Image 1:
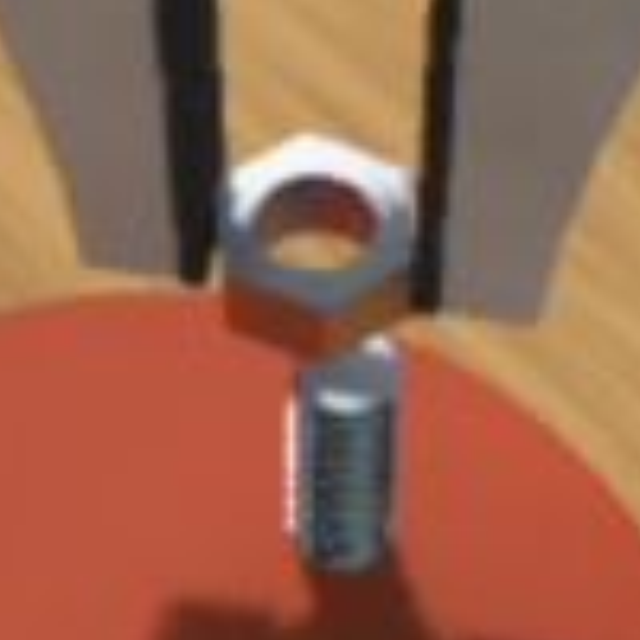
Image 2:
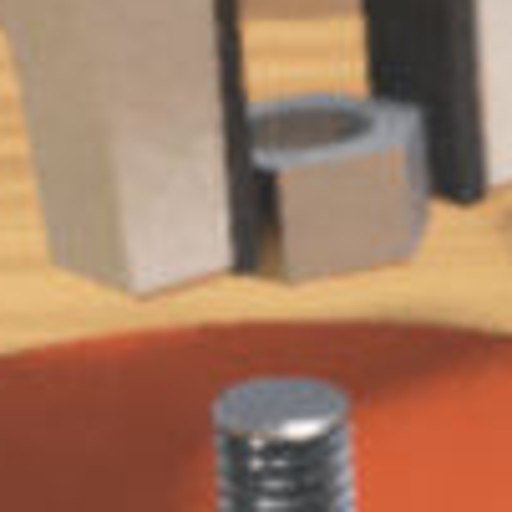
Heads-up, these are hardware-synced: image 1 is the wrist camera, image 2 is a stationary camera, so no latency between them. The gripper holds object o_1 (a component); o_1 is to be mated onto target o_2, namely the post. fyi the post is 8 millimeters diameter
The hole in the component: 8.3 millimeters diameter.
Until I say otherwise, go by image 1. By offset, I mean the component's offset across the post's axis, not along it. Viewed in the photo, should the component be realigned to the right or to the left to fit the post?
Right
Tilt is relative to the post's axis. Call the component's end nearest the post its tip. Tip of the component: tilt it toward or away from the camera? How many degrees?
Toward, 3°
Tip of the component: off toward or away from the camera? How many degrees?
Away, 3°
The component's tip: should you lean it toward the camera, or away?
toward
